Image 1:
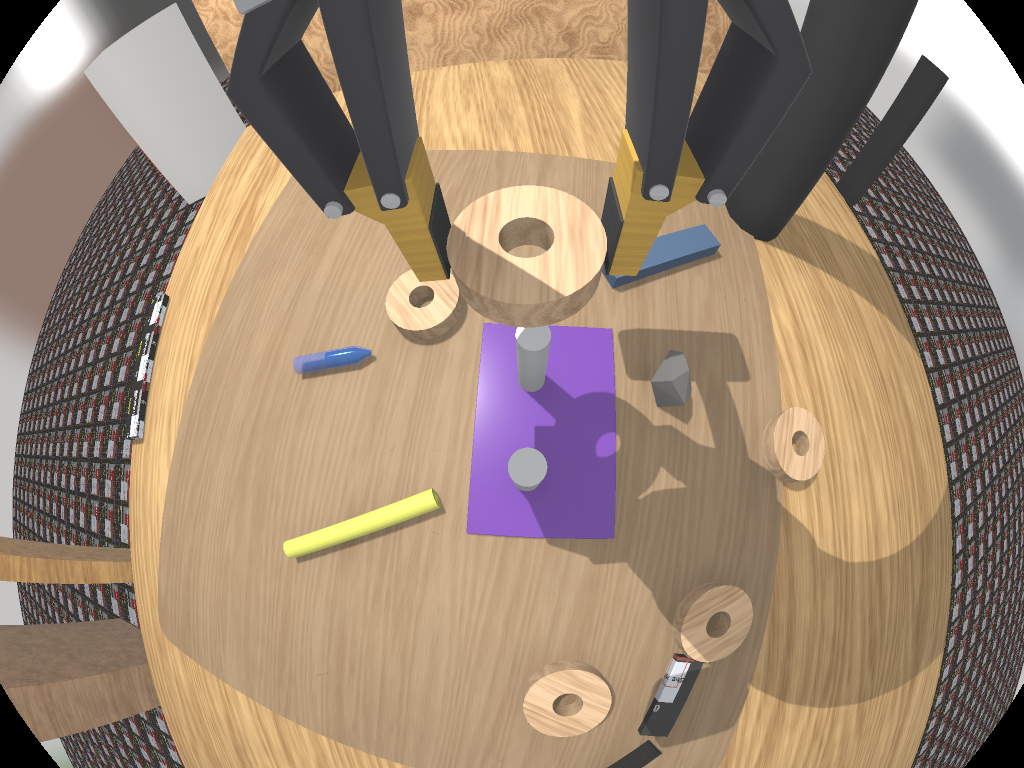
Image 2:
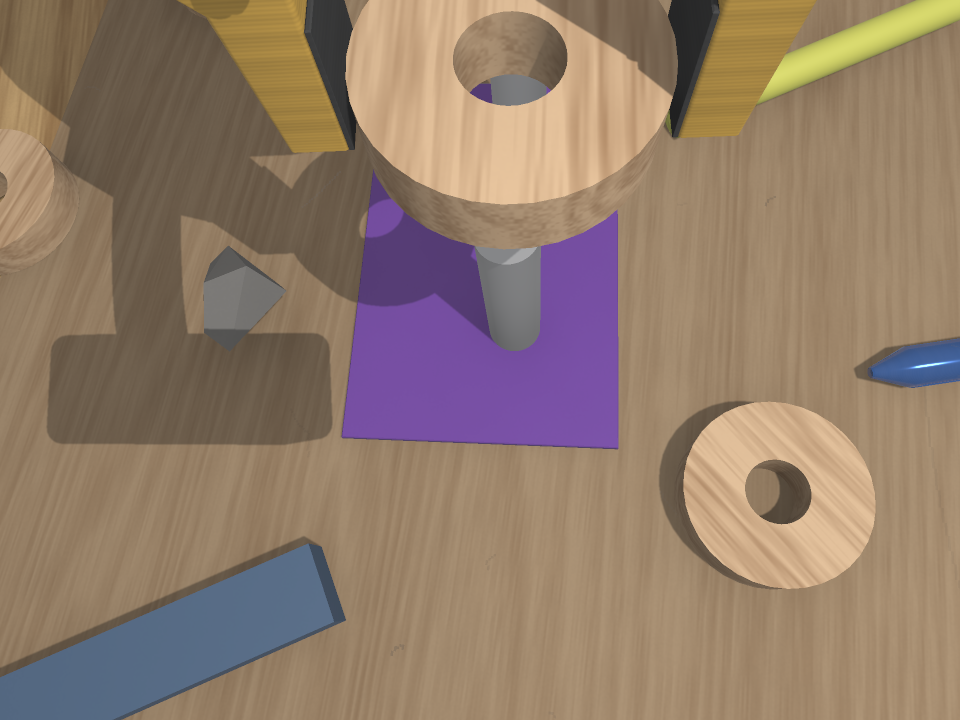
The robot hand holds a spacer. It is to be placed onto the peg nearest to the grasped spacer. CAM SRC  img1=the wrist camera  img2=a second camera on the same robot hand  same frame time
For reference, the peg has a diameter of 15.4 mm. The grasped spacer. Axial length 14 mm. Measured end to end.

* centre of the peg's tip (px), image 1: [533, 334]
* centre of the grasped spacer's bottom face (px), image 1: [527, 263]
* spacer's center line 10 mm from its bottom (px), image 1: [526, 244]
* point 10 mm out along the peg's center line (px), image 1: [533, 323]
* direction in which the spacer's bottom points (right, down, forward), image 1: [0.07, 0.33, 0.94]
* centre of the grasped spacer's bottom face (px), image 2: [510, 116]
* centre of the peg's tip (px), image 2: [506, 233]
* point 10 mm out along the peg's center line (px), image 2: [504, 210]
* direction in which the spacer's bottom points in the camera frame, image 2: [0.04, 0.30, 0.95]
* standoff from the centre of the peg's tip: 45.9 mm
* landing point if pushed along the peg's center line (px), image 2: [517, 247]
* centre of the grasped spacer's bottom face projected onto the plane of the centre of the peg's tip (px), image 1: [527, 327]
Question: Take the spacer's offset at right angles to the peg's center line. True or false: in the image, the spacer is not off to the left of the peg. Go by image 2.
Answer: True
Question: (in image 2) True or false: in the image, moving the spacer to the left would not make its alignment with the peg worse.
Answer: True
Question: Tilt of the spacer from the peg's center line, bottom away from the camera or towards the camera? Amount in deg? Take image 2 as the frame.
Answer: 1 degree away
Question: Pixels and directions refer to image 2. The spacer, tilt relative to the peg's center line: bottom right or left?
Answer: left
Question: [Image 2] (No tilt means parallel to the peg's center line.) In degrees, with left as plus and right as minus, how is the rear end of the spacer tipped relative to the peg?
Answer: -2°
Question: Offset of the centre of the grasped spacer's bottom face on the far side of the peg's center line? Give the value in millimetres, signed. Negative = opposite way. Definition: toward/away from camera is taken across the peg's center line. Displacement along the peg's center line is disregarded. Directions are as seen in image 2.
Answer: -3.7
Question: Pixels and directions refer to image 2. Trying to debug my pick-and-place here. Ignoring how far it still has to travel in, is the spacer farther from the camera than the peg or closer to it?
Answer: Closer
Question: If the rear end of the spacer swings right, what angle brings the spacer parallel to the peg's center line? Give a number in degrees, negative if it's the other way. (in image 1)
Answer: 2
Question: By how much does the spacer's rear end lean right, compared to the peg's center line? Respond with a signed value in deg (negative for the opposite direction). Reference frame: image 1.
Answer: -2
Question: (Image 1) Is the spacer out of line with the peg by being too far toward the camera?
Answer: No
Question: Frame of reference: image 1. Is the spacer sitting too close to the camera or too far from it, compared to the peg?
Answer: Too far
